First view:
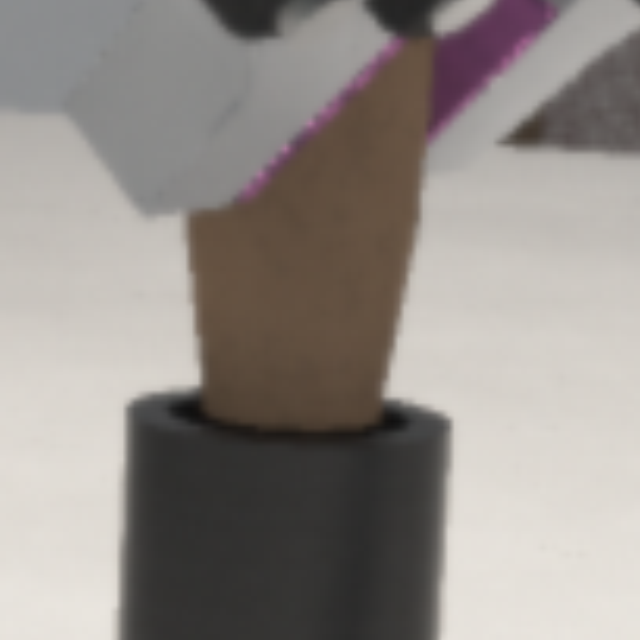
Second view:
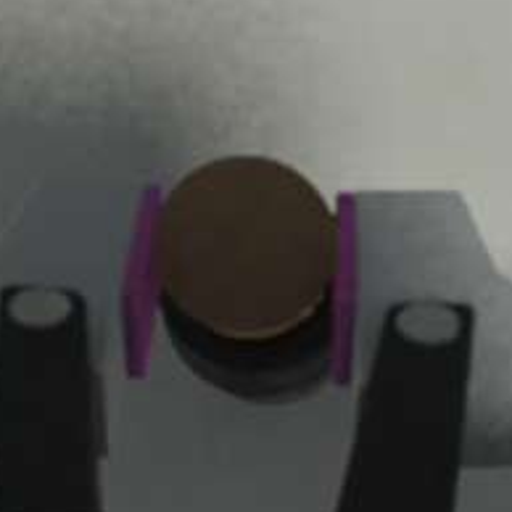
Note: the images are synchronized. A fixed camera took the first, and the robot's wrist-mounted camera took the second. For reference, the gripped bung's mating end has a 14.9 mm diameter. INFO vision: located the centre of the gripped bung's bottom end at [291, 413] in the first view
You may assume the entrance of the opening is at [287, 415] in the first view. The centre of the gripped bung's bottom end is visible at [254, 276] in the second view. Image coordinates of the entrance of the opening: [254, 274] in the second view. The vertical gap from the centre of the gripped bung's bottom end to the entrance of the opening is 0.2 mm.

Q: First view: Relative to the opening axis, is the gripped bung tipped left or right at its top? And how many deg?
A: 0°
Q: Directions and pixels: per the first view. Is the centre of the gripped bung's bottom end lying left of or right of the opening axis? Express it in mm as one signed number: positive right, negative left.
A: 0.2
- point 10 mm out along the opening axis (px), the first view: [295, 264]
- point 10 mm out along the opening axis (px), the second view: [251, 262]
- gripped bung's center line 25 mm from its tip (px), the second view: [244, 243]
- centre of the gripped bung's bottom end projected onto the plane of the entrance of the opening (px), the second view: [254, 276]
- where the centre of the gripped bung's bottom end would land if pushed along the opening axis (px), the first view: [291, 415]
